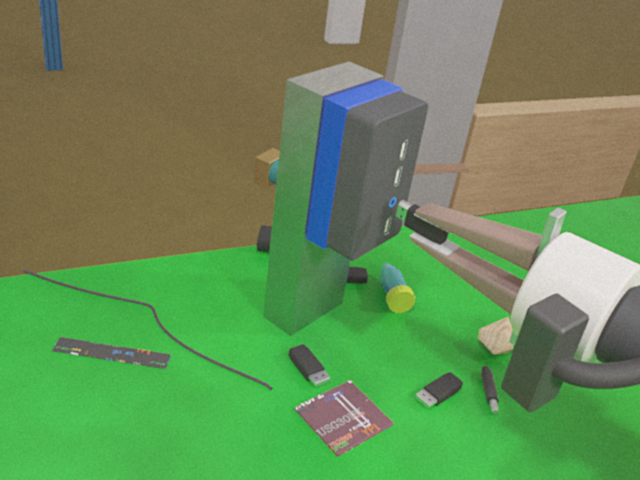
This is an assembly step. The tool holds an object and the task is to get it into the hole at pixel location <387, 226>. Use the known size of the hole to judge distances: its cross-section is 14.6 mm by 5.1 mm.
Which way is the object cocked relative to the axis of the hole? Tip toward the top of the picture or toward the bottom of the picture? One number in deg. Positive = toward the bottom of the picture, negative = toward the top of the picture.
-1
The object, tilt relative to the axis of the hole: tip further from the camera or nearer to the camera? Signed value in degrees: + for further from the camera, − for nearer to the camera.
-2
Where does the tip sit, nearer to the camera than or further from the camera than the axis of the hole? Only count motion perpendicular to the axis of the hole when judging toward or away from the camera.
nearer
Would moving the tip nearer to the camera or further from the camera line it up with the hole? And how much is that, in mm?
26 mm further
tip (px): (398, 209)
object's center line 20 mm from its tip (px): (421, 221)
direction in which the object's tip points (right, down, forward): [-0.75, -0.47, 0.47]
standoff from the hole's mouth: 14 mm
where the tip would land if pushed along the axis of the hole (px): (383, 200)
